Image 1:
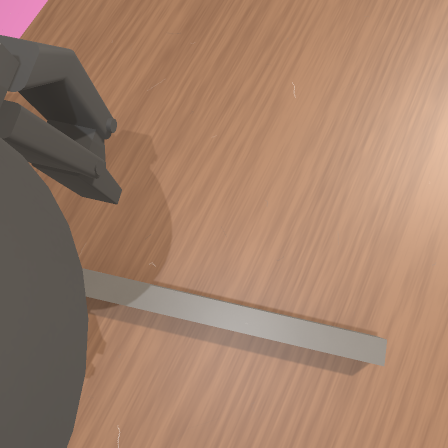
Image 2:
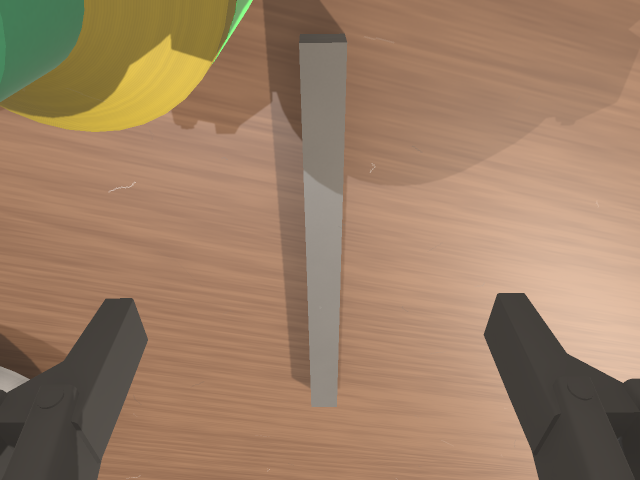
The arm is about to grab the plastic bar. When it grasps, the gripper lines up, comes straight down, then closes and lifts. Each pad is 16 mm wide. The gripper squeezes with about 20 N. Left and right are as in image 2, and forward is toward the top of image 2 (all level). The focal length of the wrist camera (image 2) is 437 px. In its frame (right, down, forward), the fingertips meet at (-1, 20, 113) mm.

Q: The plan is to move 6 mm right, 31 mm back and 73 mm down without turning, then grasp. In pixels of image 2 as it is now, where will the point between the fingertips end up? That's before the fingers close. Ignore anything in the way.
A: (329, 241)

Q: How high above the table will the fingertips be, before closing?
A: 20 mm

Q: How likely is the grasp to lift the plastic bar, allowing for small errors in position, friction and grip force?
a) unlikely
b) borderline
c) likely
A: a
